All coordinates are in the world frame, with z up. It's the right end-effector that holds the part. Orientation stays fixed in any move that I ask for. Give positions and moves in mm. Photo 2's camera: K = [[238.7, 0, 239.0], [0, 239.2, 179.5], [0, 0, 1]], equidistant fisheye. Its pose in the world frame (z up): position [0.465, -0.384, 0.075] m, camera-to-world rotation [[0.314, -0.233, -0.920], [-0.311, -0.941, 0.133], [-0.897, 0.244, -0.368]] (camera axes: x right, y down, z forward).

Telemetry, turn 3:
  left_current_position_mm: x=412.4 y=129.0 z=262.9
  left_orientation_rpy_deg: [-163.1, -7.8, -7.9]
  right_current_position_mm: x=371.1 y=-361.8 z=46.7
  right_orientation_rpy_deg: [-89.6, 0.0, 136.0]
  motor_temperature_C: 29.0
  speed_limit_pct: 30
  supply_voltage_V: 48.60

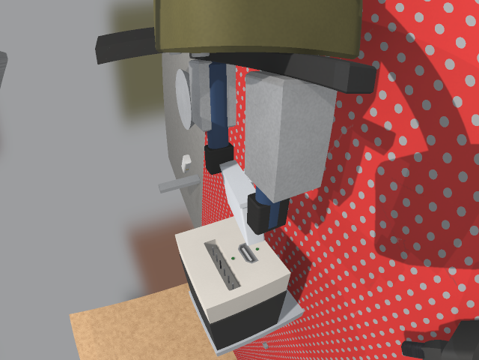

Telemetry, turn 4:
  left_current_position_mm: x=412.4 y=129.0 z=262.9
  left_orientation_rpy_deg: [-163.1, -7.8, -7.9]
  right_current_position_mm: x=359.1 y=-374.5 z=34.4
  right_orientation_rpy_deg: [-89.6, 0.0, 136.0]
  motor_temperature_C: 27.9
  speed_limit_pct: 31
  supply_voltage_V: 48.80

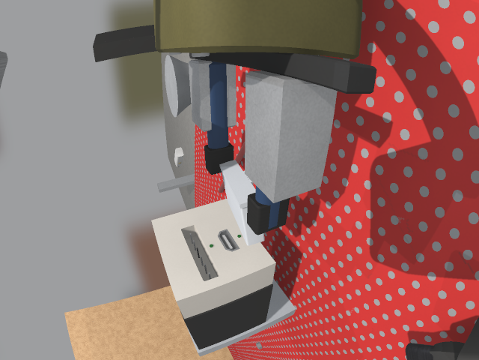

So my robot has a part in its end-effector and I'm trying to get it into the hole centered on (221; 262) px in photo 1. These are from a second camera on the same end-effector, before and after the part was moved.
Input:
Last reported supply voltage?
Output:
48.80 V

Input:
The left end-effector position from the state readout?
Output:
x=412.4 y=129.0 z=262.9
